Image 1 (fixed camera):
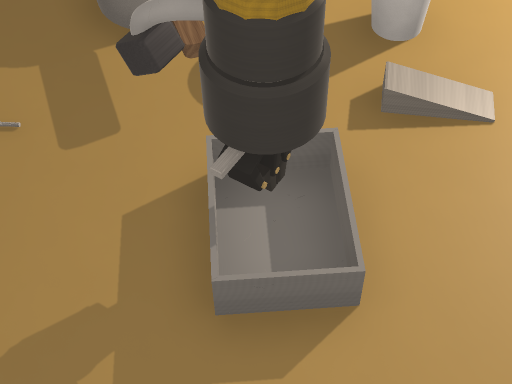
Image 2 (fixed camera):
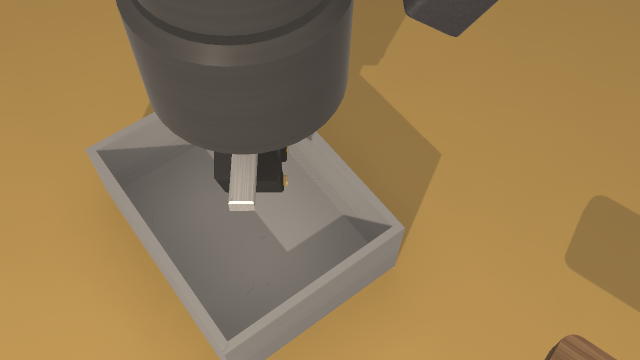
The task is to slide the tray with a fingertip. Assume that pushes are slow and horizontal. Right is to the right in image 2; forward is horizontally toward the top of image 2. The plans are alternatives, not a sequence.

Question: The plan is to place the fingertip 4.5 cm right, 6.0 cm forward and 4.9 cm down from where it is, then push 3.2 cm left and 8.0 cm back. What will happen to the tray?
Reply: It slides, and turns clockwise by about 35° (seen from above).

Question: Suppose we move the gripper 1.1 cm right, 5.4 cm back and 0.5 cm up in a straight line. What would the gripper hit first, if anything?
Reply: Nothing

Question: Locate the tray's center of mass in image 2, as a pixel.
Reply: (244, 214)

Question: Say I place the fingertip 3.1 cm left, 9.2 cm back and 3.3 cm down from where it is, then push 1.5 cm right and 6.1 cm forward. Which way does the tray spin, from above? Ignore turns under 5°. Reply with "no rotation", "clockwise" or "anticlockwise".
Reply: anticlockwise

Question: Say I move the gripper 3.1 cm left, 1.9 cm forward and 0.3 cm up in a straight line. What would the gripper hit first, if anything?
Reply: Nothing

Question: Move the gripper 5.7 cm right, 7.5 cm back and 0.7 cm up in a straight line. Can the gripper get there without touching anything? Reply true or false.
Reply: true
